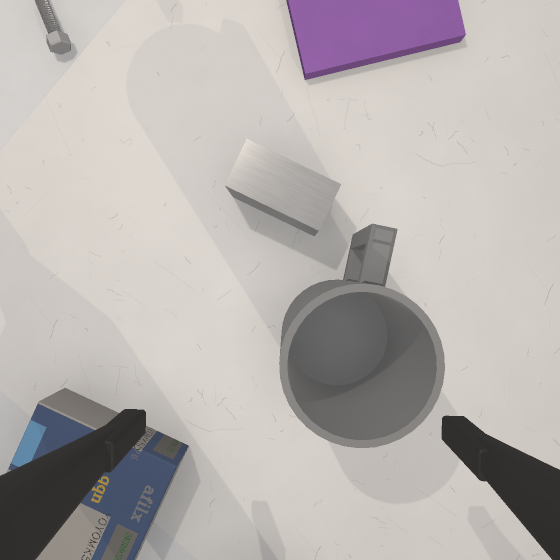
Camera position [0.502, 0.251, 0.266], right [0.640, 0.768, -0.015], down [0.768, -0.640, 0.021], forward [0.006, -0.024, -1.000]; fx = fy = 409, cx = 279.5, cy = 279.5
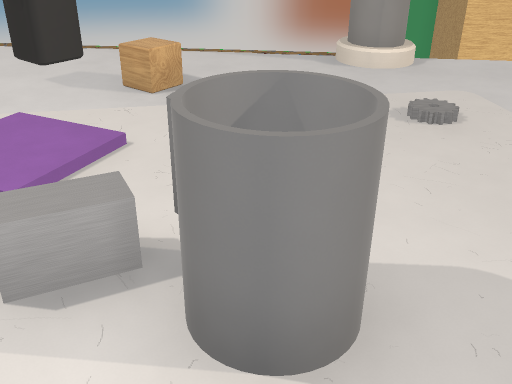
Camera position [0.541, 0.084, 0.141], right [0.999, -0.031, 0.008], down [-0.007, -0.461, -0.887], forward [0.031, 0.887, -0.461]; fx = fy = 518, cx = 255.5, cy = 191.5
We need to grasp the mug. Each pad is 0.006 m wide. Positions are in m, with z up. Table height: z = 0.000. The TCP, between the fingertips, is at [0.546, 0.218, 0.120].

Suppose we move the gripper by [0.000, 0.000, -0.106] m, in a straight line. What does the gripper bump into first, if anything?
The mug

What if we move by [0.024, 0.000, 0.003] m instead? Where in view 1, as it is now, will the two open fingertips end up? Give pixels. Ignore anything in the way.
[187, 478] and [489, 485]

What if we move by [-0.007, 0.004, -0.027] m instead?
[164, 378] and [413, 383]

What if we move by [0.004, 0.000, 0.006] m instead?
[147, 436] and [454, 442]

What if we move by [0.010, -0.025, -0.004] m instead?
[115, 481] and [400, 488]
